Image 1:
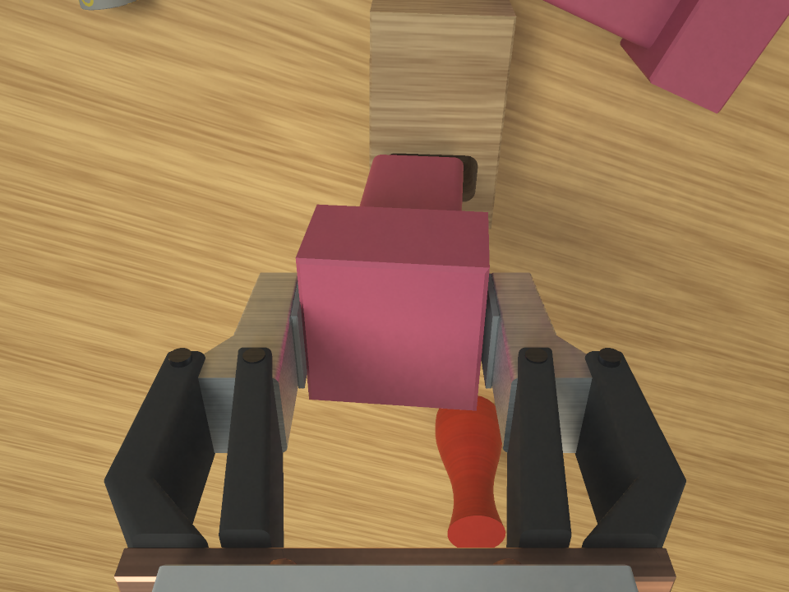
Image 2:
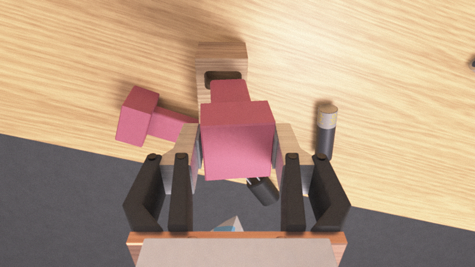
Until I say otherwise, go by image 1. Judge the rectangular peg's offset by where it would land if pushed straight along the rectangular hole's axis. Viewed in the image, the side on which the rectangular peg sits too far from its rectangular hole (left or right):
Left

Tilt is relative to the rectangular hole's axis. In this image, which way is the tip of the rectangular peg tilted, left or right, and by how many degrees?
Right, 4 degrees

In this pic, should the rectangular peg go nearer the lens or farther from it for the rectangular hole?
Farther
